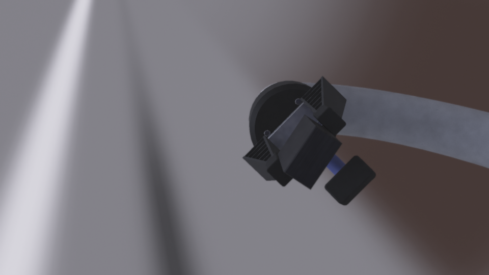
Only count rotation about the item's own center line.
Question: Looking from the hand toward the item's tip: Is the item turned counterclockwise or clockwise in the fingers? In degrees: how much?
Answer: clockwise, 11°
